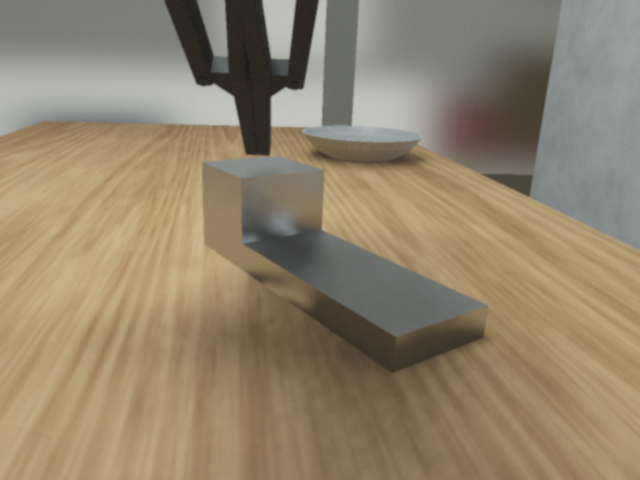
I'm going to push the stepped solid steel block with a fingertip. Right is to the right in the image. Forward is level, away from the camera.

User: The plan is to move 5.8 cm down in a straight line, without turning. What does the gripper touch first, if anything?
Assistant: The stepped solid steel block
